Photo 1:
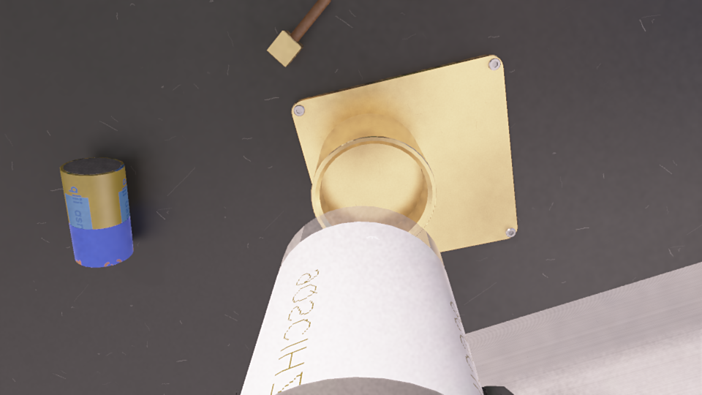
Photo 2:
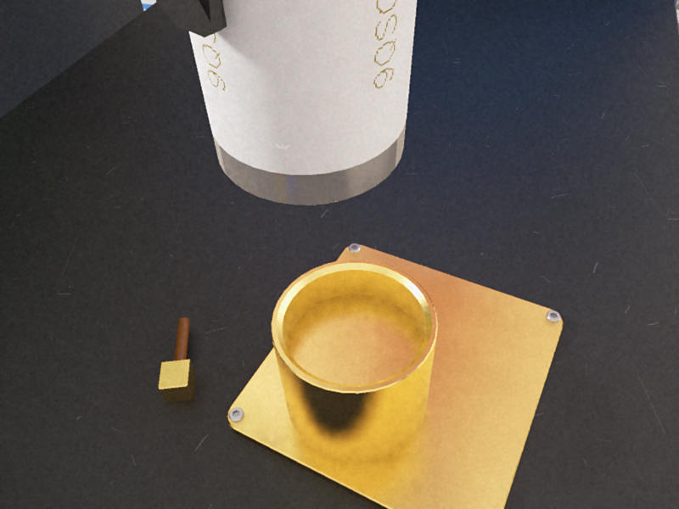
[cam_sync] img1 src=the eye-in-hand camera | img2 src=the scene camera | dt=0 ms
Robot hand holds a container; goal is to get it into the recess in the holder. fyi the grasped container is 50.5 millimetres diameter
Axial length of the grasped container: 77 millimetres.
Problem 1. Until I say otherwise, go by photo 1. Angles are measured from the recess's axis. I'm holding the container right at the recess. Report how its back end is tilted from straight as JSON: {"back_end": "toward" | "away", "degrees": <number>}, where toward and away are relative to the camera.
{"back_end": "away", "degrees": 2.8}
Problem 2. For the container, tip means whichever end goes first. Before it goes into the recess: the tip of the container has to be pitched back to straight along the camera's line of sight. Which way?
Away from the lens
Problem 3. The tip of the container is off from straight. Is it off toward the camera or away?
toward
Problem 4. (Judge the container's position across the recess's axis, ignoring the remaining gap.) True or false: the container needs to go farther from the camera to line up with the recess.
True
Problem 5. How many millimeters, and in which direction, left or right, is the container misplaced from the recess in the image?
7 mm, left
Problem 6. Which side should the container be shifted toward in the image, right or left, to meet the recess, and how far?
Right, 7 mm
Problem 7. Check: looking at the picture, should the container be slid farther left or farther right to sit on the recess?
Farther right
